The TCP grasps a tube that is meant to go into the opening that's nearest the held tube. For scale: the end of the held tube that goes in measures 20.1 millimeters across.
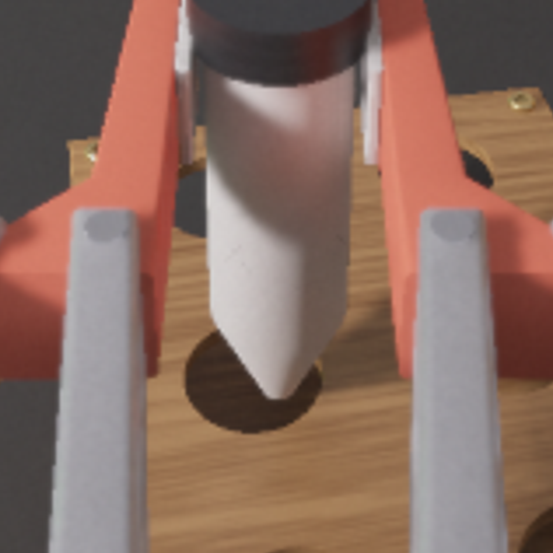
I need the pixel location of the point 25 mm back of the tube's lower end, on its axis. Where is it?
(279, 264)
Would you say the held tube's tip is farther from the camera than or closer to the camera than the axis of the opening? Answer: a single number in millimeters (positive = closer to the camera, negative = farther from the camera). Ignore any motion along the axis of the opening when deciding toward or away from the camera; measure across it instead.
+3.7
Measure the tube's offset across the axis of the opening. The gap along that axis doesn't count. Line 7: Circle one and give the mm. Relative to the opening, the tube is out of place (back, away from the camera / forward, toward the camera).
Forward, toward the camera, 3.7 mm
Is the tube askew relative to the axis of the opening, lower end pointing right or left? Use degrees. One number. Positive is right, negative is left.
0
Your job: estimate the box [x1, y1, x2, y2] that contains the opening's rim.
[183, 320, 323, 433]
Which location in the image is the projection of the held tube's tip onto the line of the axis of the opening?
(253, 366)
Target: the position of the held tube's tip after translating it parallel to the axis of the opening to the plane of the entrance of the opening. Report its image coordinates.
(278, 393)
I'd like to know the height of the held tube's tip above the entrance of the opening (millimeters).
1.8
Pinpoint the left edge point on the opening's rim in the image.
(183, 376)
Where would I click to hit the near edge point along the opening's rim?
(253, 433)
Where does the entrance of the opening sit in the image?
(253, 374)
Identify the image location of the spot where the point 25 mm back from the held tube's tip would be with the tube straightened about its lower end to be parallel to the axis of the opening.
(278, 259)
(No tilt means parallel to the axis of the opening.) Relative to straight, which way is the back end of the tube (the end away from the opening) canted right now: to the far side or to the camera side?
Camera side
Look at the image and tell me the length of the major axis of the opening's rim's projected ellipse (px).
140
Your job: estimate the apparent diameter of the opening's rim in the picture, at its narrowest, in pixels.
112
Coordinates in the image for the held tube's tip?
(278, 385)
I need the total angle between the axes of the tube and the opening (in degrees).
2
